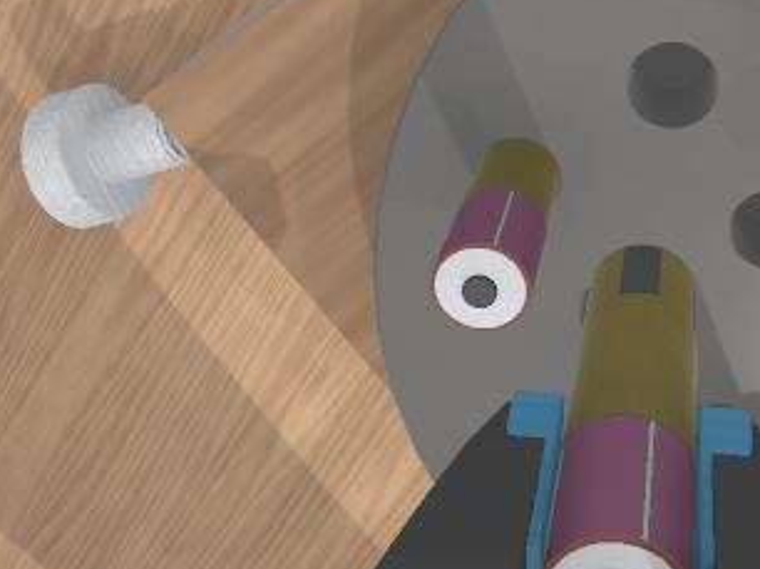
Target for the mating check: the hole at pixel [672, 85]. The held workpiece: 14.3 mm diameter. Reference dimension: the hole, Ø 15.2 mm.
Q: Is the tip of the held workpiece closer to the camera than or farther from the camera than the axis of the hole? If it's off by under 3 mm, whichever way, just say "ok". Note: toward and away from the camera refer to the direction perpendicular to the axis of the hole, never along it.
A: Farther
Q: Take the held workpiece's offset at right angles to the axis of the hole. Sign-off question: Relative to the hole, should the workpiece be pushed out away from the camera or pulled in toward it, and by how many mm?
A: In toward the camera, 14.7 mm
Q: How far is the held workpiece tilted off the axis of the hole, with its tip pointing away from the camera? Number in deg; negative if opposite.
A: 0
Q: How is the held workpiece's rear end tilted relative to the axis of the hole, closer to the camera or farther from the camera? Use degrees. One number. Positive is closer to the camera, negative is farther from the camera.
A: 0
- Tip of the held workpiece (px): (643, 289)
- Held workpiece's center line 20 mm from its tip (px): (634, 385)
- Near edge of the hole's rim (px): (675, 42)
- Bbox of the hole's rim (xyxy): [625, 42, 718, 128]
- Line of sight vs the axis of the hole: 23°
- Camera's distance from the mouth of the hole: 17.5 cm
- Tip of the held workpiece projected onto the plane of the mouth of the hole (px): (653, 166)
